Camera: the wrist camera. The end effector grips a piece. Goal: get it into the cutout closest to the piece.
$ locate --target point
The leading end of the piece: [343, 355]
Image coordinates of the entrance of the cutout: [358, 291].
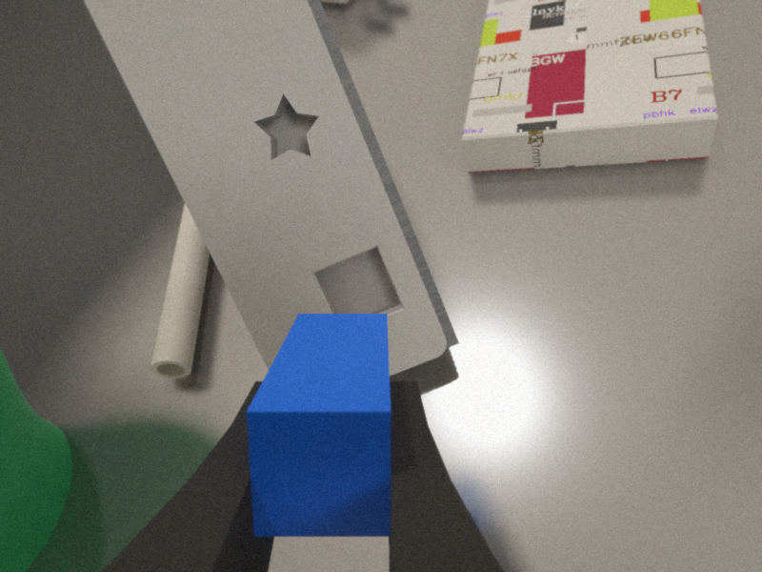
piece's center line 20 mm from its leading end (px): [332, 412]
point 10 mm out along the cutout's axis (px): [356, 303]
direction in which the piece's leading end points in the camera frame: [0.00, -0.23, 0.97]
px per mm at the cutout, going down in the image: 4.5

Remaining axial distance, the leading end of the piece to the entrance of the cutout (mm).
Can't tell exactly from nearly end-on: roughly 20 to 33 mm. A side view would settle it.
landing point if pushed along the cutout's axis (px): [353, 304]
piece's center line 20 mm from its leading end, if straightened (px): [332, 412]
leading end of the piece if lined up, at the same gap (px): [351, 337]

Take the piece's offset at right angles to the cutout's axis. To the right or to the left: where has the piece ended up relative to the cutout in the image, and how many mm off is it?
To the left, 1.3 mm

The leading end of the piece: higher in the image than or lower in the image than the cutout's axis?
lower

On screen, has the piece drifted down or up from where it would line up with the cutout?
Down

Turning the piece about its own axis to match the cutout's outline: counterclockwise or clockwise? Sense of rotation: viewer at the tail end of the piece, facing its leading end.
counterclockwise
